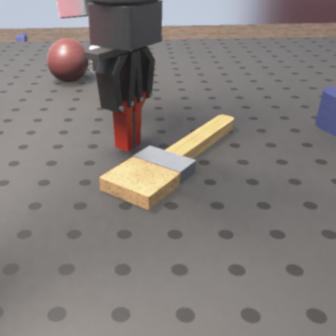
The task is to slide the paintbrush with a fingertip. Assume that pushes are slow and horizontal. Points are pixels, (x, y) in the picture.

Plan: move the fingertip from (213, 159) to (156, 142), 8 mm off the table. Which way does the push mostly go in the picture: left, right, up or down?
left

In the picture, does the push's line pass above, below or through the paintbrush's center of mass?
Above it

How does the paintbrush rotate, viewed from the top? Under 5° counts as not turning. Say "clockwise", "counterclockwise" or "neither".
counterclockwise
